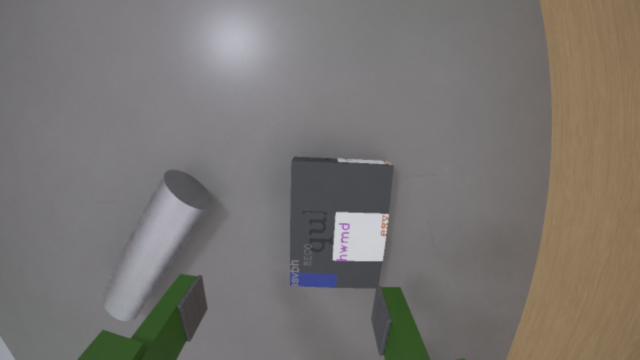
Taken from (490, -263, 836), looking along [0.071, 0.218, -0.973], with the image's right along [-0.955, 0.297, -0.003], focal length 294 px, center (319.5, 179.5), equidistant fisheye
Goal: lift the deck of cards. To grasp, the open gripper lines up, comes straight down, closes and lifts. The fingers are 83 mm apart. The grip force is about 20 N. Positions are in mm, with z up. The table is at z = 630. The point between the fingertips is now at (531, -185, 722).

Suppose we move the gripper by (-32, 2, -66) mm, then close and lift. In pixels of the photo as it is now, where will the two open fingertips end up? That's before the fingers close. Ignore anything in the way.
(281, 228) and (403, 232)

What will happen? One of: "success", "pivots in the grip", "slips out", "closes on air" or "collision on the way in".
closes on air
